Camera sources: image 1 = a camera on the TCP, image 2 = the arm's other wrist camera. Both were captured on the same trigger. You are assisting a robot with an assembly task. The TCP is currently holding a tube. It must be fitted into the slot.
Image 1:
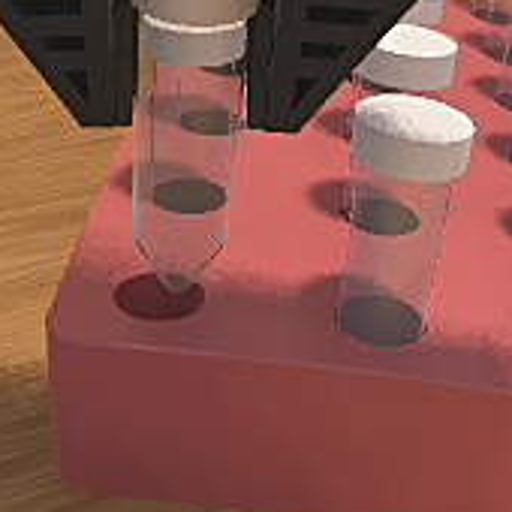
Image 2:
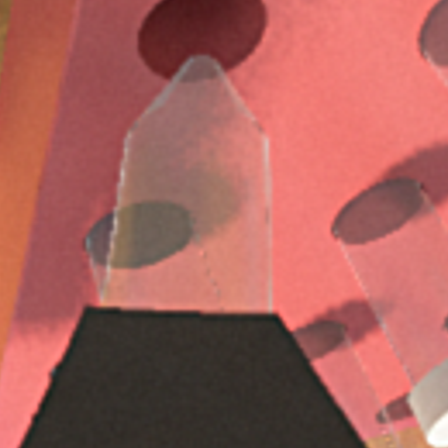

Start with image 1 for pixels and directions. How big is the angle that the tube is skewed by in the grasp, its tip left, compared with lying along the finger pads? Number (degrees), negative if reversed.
1
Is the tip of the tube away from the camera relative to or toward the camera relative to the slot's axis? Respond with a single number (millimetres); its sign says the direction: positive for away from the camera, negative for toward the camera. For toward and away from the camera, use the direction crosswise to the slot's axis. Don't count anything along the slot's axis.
-0.6
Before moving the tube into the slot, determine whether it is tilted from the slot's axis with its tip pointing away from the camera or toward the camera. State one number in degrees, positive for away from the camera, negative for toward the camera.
18
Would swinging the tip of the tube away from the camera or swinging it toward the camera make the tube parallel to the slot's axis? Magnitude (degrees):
Toward, 18 deg
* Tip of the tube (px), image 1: [176, 284]
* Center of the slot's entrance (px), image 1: [159, 295]
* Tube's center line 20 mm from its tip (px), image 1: [182, 191]
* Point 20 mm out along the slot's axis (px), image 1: [161, 178]
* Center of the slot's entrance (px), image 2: [203, 32]
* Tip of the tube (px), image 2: [201, 66]
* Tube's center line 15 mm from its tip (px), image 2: [195, 177]
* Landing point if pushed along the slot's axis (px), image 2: [195, 52]
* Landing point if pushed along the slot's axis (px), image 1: [176, 298]
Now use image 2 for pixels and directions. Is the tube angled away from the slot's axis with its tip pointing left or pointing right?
Right
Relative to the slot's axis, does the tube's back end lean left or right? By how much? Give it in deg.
Left, 17 deg
